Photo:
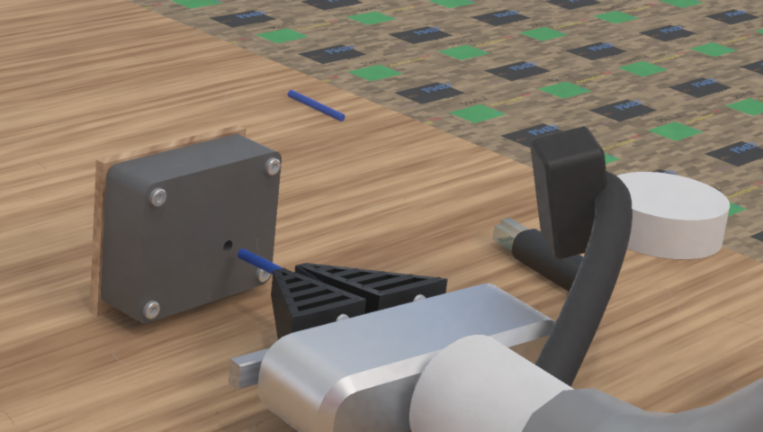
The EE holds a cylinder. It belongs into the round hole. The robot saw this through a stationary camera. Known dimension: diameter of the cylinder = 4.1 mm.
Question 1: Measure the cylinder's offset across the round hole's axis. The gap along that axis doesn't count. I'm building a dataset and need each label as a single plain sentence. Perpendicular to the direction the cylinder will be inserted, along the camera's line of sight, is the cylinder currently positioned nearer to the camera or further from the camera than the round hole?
It is positioned further from the camera.

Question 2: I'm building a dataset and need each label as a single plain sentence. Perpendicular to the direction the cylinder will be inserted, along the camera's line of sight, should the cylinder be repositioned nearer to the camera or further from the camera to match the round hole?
It should be repositioned nearer to the camera.

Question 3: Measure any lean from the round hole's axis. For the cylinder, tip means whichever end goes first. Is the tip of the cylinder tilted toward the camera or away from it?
away

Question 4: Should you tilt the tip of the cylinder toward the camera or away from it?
toward
